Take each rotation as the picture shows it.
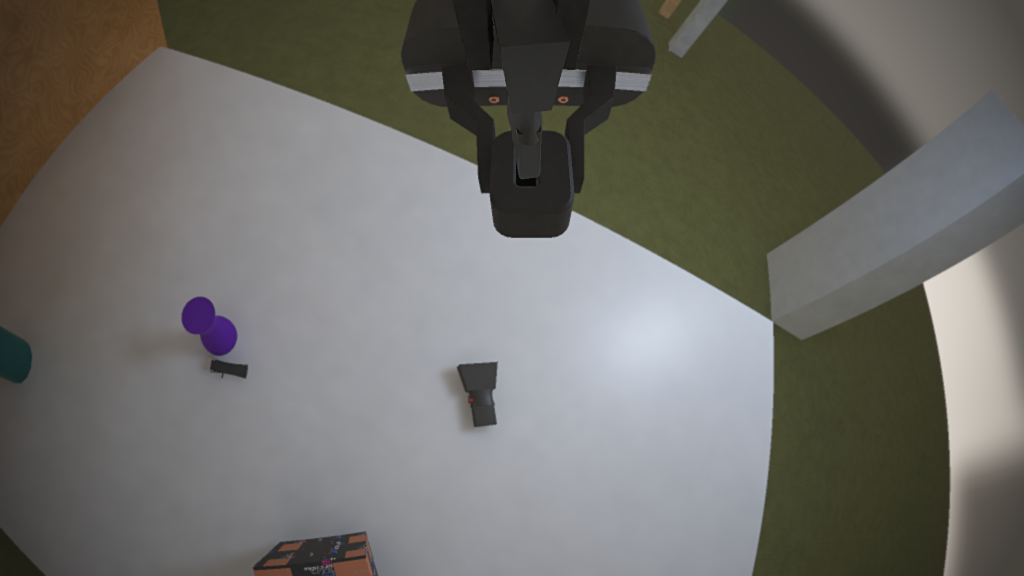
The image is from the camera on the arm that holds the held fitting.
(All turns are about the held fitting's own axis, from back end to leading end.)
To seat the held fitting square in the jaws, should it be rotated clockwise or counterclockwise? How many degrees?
8.1 deg clockwise

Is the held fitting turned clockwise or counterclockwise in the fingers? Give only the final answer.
Counterclockwise
